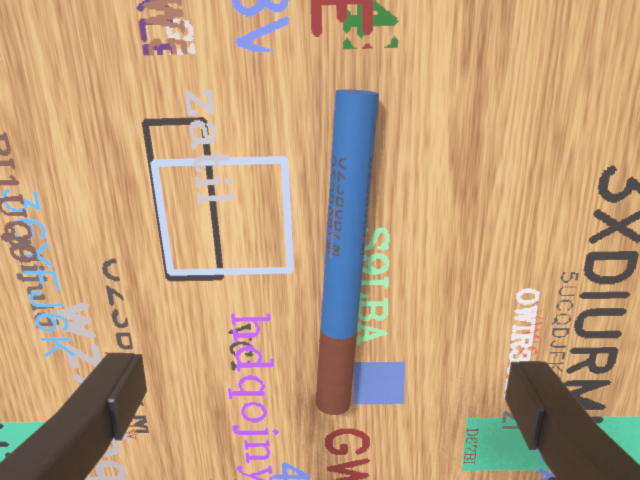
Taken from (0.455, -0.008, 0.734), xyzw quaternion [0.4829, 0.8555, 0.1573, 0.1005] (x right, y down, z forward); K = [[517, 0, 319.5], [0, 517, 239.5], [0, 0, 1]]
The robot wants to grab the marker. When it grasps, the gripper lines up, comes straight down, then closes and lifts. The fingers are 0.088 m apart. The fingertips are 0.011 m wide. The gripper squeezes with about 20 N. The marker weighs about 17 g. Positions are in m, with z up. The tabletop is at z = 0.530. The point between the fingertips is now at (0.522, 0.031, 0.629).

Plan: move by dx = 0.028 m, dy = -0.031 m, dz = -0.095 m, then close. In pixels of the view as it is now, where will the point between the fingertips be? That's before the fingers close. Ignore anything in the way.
(229, 252)

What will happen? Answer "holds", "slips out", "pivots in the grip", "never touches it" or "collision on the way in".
collision on the way in
